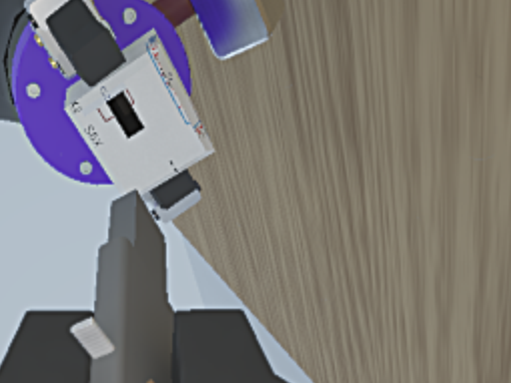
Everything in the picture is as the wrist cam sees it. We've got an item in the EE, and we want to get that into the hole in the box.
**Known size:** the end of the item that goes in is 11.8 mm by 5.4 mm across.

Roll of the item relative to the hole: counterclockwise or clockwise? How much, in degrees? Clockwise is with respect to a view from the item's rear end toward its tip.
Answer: clockwise, 2°
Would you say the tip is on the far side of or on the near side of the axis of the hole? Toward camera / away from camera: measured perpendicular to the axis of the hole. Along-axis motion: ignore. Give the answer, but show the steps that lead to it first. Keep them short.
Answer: Tip at (138, 218), hole at (125, 115)
Gap along the axis ≈ 72.6 mm
Pushed straight in, it lands at (124, 102)
Its miss has a component of 13.1 px to the near side
Scale that way ≈ 3.65 px/mm
Offset = 13.1 / 3.65 = 3.6 mm
So: near side
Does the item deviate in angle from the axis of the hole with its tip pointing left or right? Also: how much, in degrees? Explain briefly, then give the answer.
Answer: Tip at (138, 218)
30 mm back along its center line: (136, 316)
If it were straight, that would be at (149, 307)
The difference has a component of 13.9 px left
At about 6.46 px/mm, that's 13.9 / 6.46 = 2.2 mm
Its rear end leans asin(2.2 / 30) = 4° that way, so its tip points right
So: right, 4°
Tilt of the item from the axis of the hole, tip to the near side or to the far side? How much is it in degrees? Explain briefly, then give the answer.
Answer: If it were straight, the item would be seen about 26° from end-on
It's seen about 29° from end-on
Its rear end leans 29 - 26 = 3° to the far side, so its tip points to the near side
So: near side, 3°
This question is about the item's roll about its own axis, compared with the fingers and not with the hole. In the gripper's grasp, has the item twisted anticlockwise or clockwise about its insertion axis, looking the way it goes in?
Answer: Anticlockwise
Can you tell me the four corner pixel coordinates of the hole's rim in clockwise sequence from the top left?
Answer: (105, 102), (123, 90), (145, 128), (127, 139)
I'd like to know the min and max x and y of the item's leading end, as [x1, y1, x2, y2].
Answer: [112, 188, 164, 246]
